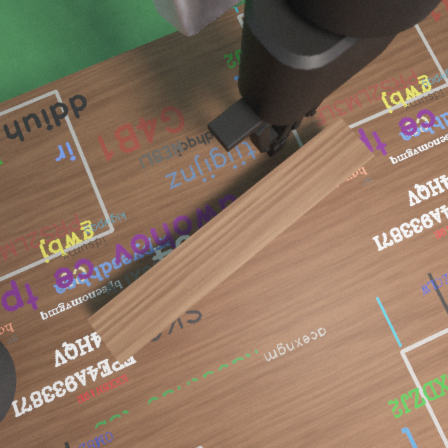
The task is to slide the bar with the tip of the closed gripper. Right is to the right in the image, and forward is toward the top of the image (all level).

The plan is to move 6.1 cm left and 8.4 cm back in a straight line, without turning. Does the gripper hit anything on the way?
Yes.
